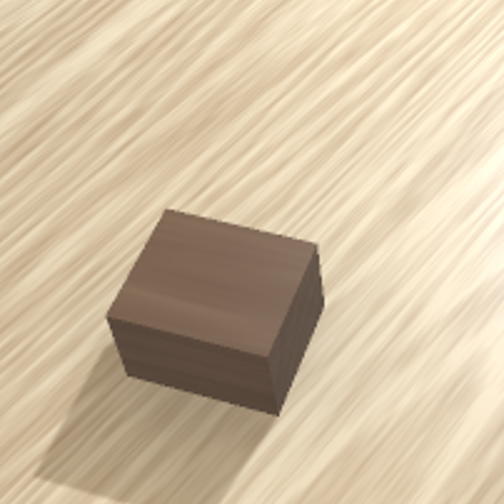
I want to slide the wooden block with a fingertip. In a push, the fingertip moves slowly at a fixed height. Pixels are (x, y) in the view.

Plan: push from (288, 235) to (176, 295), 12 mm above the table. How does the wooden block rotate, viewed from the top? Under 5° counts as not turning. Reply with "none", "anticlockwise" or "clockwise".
anticlockwise

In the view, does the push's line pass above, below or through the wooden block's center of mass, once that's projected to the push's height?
Above it

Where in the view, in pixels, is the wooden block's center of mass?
(221, 310)

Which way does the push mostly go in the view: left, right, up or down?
left
